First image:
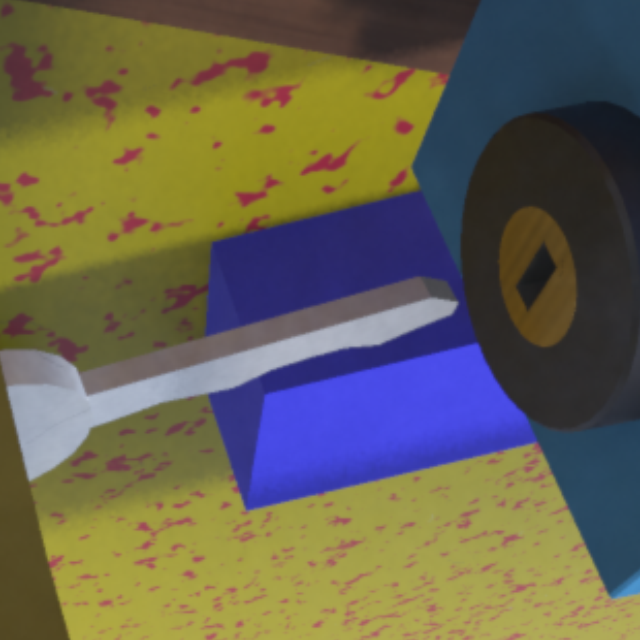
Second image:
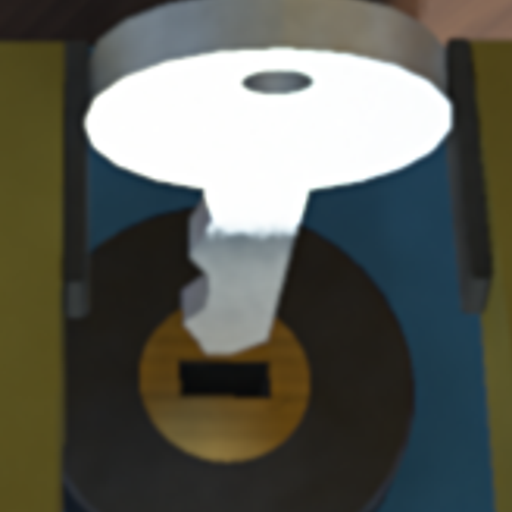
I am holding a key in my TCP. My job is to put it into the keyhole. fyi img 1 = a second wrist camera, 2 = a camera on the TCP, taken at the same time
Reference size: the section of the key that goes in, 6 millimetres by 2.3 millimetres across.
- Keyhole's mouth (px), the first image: [536, 277]
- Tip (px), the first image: [449, 297]
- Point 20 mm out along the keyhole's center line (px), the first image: [309, 321]
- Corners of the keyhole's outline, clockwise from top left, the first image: [544, 240], [557, 267], [528, 312], [515, 286]
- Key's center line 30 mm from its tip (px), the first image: [117, 392]
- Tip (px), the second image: [218, 336]
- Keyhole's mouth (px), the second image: [224, 379]
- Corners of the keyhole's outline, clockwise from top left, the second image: [178, 360], [270, 361], [271, 398], [178, 397]
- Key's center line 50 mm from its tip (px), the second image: [280, 35]
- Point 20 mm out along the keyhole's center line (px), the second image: [253, 265]
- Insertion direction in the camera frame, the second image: [-0.08, 0.47, 0.88]
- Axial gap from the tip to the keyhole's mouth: 7 mm
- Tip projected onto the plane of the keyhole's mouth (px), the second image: [209, 375]
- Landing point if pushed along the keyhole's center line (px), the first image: [530, 281]
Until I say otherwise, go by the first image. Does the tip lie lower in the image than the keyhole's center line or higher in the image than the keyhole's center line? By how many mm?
0 mm
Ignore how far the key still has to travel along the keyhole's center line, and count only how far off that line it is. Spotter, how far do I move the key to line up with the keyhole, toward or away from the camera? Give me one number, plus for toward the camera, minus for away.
+1 mm
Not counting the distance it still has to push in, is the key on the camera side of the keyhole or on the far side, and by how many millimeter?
On the far side, 1 mm.
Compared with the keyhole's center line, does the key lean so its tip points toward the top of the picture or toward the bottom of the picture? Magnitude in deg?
Up, 5°
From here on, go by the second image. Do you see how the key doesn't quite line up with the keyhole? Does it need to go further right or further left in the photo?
It needs to go further right.
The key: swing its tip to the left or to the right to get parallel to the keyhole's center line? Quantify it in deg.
Left, 1°
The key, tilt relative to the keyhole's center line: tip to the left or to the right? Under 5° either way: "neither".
neither
